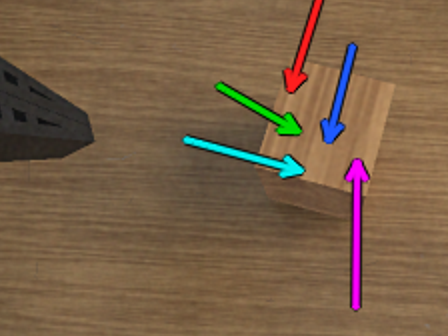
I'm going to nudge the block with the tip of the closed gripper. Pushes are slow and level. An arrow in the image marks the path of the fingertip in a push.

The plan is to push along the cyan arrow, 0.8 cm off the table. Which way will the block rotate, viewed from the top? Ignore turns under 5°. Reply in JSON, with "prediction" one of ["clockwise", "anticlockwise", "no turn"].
{"prediction": "anticlockwise"}
